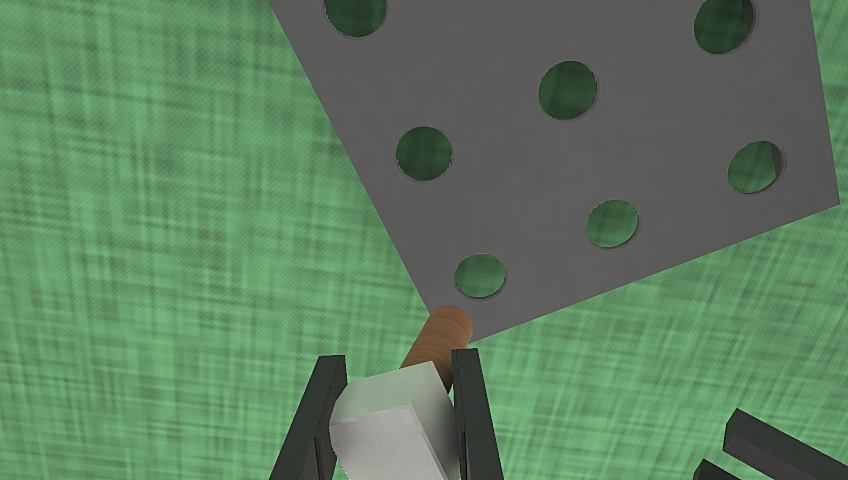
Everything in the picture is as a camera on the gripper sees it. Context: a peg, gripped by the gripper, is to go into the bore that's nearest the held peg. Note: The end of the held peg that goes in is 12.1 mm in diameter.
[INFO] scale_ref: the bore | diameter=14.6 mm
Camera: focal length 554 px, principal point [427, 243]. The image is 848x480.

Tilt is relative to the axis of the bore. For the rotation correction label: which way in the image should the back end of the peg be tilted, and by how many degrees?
Right, 15°
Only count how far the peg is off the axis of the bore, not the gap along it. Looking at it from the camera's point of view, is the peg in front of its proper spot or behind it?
behind
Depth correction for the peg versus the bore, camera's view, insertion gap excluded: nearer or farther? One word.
nearer
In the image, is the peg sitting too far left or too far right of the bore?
Left
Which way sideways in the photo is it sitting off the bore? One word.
left
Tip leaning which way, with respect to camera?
Away from the camera.
